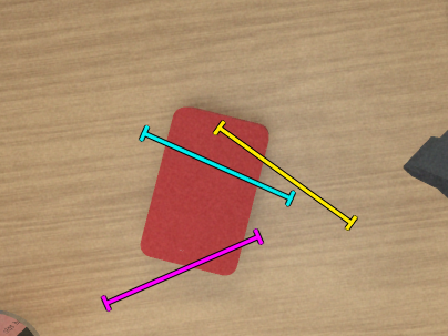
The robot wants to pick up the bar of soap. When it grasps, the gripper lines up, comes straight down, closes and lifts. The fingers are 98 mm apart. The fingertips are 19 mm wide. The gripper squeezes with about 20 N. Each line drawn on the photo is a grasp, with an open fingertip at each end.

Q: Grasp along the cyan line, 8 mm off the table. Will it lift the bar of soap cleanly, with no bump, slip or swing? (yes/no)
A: yes
